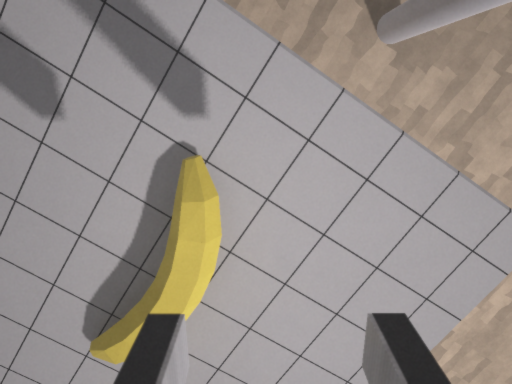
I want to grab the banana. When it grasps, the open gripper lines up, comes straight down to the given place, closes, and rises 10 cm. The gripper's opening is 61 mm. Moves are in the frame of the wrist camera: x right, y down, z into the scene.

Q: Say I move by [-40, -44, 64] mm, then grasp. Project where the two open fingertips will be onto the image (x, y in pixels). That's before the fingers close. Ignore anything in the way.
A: [138, 205] and [250, 205]

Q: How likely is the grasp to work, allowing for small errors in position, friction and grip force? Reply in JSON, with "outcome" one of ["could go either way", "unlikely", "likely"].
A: {"outcome": "could go either way"}
